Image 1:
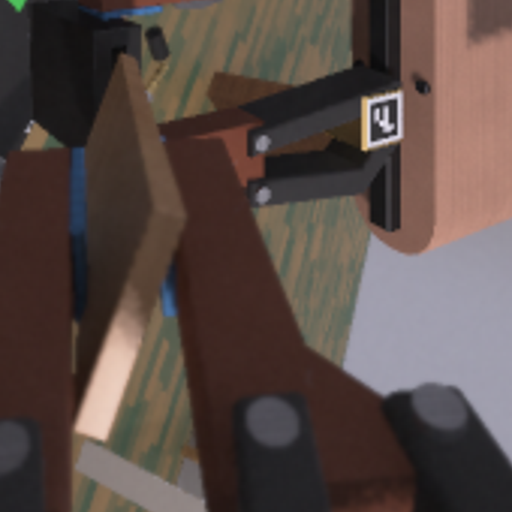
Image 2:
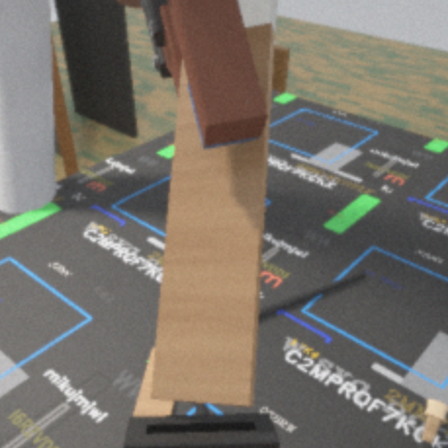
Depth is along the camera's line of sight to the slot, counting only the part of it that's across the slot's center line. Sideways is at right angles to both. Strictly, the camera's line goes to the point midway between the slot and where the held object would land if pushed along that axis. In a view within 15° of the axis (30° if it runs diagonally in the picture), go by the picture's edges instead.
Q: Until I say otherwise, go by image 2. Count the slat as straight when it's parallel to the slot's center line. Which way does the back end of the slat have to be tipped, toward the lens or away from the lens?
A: Toward the lens

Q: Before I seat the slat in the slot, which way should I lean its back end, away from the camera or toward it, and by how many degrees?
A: Toward the camera, by 26 degrees.

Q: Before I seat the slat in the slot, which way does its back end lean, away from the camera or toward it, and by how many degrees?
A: Away from the camera, by 26 degrees.

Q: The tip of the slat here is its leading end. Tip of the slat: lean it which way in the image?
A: Right

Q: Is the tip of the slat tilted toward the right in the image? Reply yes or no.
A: no

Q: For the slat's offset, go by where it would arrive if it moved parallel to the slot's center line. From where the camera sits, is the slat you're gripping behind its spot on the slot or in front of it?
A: Behind

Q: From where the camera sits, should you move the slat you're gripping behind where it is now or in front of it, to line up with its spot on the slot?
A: In front

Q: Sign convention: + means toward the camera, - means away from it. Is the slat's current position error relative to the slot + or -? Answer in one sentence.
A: The error is -.
